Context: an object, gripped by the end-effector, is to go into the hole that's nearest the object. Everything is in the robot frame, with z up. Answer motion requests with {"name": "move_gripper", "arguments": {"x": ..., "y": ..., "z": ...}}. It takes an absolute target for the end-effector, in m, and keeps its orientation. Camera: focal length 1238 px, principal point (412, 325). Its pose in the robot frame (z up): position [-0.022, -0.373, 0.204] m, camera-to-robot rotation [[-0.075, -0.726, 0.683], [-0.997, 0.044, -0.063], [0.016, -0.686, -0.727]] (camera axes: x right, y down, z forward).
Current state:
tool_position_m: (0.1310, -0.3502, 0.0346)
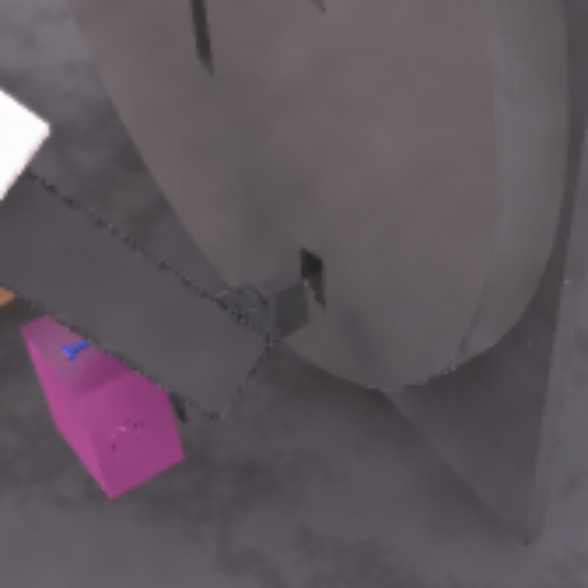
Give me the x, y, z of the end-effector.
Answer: (0.1310, -0.3502, 0.0346)
